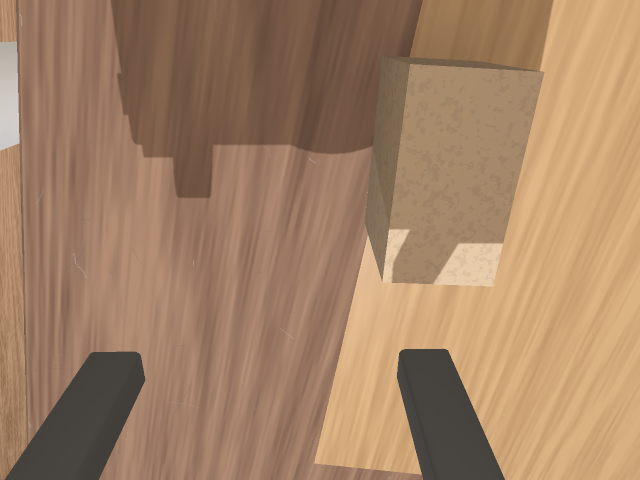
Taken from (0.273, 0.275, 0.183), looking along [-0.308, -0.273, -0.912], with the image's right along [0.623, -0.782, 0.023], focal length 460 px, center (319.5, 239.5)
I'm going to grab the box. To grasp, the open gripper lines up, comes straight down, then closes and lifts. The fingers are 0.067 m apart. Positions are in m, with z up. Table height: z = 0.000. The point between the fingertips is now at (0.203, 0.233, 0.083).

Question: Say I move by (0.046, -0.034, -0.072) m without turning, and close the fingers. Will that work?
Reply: Yes.

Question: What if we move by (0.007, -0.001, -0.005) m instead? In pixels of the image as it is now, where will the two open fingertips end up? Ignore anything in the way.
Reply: (167, 335) and (411, 333)

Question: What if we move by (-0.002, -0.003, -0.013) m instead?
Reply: (163, 344) and (390, 342)
